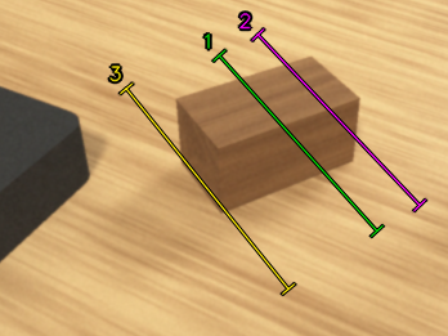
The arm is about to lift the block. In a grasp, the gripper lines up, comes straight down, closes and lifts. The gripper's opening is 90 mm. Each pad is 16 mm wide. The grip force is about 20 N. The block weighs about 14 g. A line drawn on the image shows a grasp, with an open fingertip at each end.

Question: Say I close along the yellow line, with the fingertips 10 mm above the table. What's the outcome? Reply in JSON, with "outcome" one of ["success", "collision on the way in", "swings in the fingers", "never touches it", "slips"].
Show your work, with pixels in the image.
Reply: Open fingertips: (126, 88) and (288, 289)
Way in: clear.
The fingers overlap it by 13 mm from their tips.
Width at the pads: 24 mm
Once gripped, the pads press on it head-on.
Weight: about 14 g
Center of mass: (268, 131), 20 mm horizontally from the middle of where it's gripped
The pads can hold that.
Answer: {"outcome": "success"}
